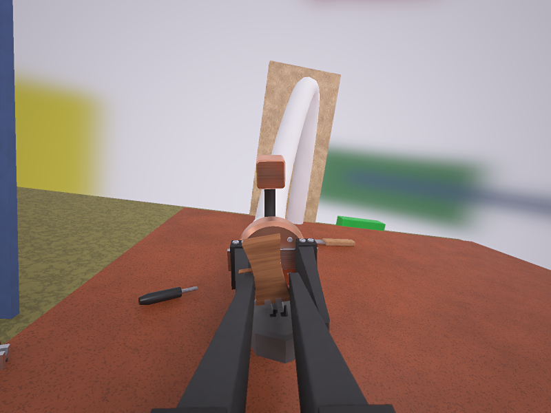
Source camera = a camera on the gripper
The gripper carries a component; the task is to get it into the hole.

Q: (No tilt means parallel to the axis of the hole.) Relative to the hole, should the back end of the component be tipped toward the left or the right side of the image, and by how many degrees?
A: Toward the right side, 10 degrees

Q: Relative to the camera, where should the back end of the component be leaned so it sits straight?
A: Away from the camera

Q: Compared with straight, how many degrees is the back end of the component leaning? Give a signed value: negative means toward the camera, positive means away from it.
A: -2°

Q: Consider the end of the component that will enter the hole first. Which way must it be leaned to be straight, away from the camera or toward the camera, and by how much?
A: Toward the camera, 2°

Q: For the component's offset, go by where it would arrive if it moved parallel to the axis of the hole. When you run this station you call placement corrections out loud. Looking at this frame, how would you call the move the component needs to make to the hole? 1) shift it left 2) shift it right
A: 2

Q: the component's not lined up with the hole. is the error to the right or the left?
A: to the left

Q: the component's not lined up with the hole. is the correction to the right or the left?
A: to the right
